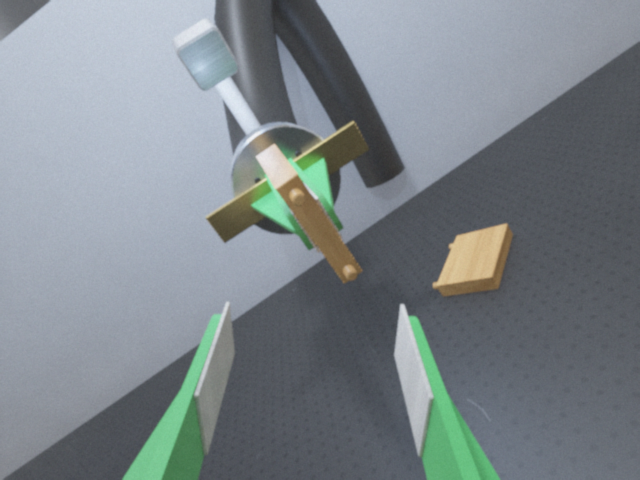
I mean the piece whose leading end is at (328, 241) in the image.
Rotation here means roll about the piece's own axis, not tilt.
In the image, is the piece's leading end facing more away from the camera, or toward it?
toward
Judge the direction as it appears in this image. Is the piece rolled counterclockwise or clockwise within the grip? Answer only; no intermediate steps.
counterclockwise
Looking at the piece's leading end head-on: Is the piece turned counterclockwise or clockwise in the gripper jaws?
counterclockwise
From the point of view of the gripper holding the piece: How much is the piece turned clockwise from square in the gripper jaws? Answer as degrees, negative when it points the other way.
2
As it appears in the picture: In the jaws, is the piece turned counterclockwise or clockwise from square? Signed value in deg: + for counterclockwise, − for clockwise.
2
